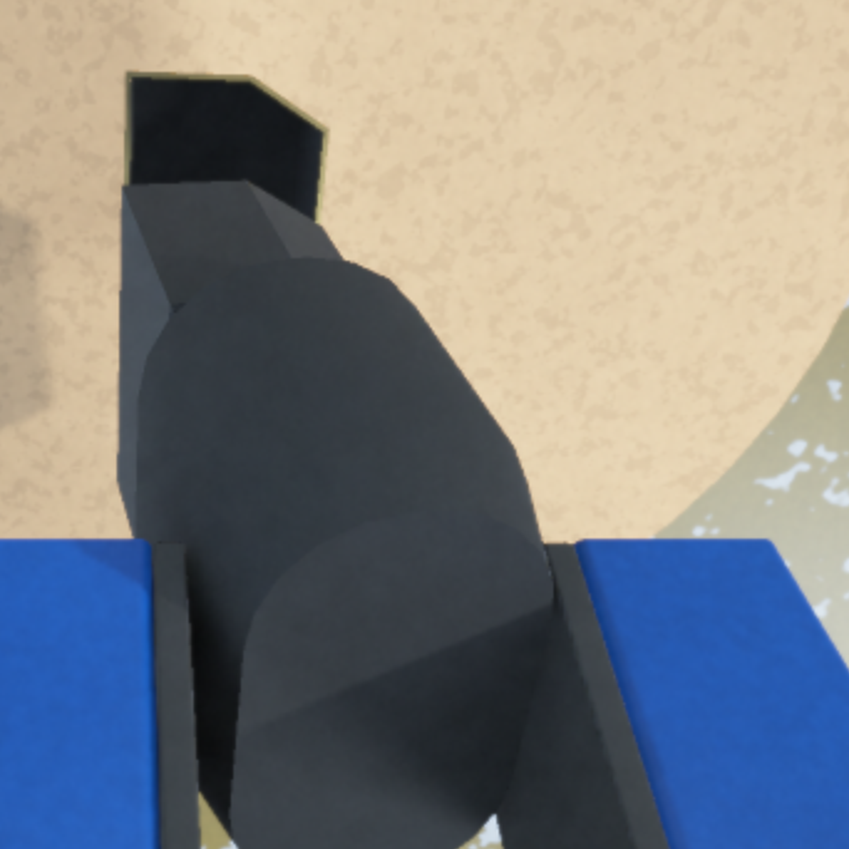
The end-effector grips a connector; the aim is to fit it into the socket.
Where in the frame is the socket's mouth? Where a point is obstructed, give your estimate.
(221, 234)

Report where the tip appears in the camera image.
(215, 336)

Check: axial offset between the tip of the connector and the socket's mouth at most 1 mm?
No

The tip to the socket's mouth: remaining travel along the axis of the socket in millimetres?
12 mm

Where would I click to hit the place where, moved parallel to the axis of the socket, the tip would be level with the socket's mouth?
(210, 261)

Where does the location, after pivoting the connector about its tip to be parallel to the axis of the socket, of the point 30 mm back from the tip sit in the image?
(235, 615)

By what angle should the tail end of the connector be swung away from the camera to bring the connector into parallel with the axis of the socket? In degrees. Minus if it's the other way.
-4

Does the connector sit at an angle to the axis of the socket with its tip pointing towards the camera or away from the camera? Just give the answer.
Towards

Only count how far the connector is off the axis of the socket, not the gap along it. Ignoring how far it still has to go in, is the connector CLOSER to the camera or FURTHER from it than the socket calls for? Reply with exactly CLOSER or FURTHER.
FURTHER

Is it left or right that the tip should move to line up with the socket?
Right

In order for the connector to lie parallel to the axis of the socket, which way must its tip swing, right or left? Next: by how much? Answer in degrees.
Right, 10 deg

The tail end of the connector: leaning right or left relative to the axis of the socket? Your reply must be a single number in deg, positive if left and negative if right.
-10
